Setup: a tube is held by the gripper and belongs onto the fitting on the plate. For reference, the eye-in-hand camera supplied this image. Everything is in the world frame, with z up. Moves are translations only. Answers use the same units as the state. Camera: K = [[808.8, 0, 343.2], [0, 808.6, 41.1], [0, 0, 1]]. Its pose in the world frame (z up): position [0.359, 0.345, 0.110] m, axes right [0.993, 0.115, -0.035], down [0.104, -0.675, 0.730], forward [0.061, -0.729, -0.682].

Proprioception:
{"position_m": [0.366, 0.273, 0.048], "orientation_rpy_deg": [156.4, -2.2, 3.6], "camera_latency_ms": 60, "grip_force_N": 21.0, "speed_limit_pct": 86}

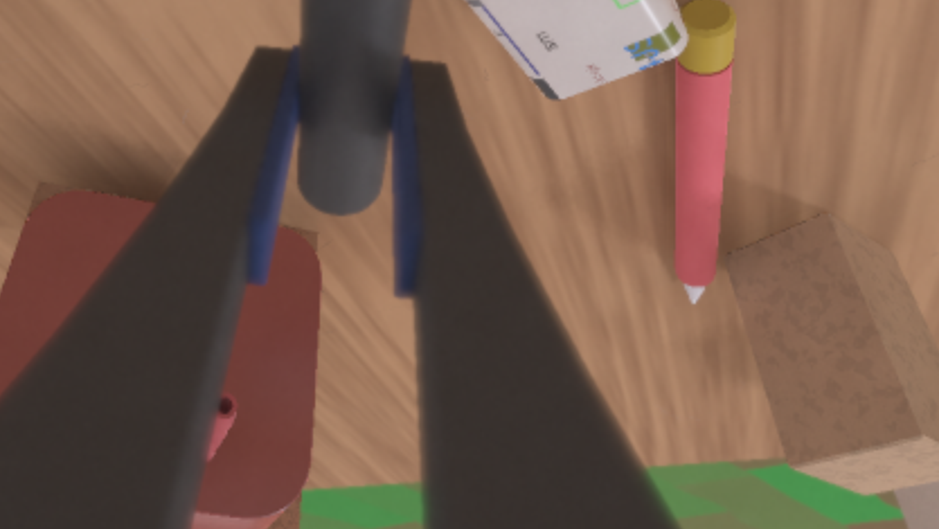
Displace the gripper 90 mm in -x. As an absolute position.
[0.276, 0.273, 0.048]
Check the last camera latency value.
60 ms
